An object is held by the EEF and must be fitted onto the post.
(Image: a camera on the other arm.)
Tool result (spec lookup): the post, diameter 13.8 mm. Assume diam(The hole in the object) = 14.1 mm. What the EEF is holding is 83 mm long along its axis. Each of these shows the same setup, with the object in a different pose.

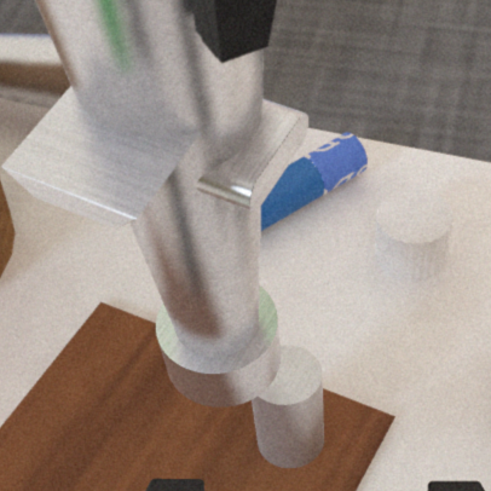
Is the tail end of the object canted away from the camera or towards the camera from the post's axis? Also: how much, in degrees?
5 degrees towards

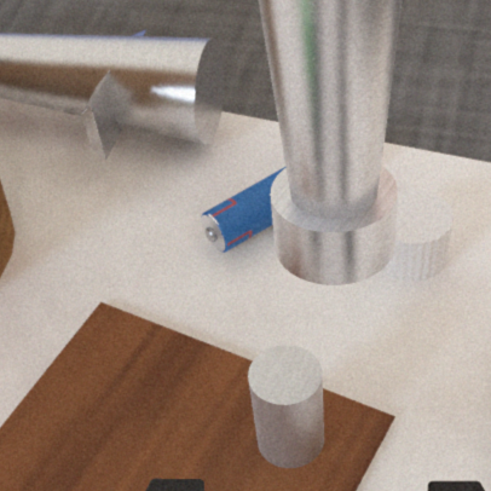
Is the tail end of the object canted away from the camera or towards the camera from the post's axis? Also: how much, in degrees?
5 degrees away
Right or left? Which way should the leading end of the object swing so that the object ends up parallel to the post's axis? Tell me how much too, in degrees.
0 degrees

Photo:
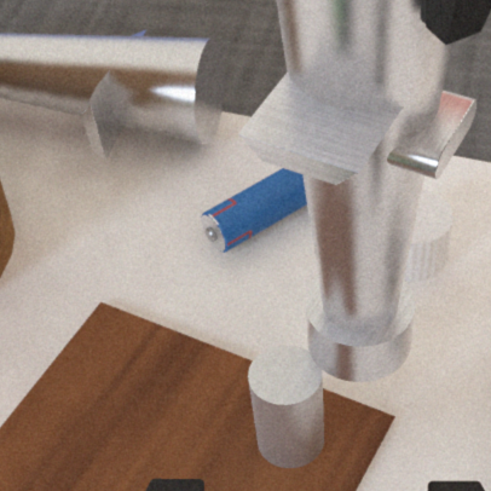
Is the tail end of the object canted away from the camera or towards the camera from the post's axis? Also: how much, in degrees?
0 degrees
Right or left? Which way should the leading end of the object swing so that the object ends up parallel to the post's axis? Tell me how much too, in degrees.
0 degrees

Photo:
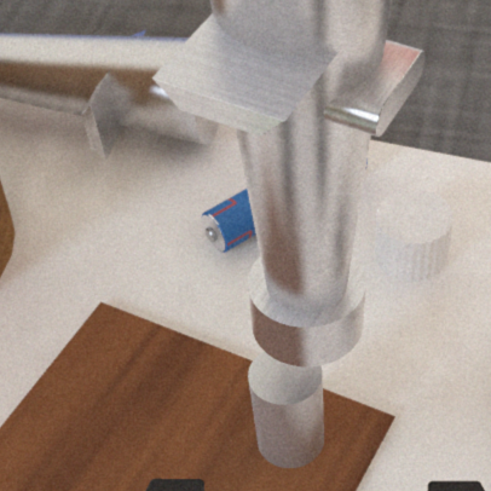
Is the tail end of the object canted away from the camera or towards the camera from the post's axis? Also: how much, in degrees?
0 degrees
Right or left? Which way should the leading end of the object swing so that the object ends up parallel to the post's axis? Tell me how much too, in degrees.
1 degree right

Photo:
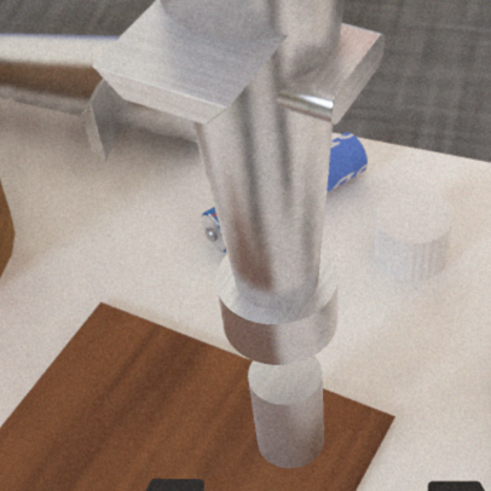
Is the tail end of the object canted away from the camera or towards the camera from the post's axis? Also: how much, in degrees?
0 degrees
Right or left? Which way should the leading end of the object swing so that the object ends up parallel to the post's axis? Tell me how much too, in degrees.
0 degrees

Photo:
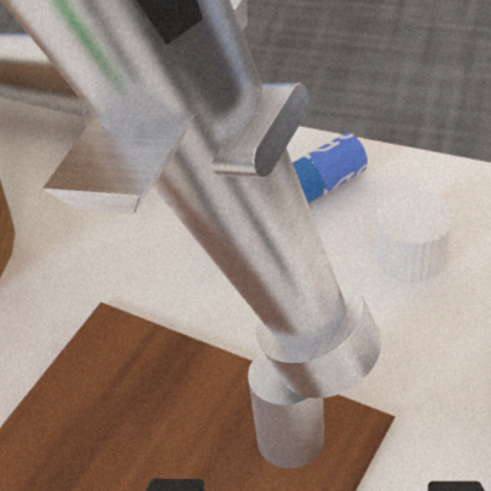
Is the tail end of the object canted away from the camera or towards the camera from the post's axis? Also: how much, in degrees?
2 degrees away
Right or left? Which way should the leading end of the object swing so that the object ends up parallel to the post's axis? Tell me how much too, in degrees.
19 degrees left
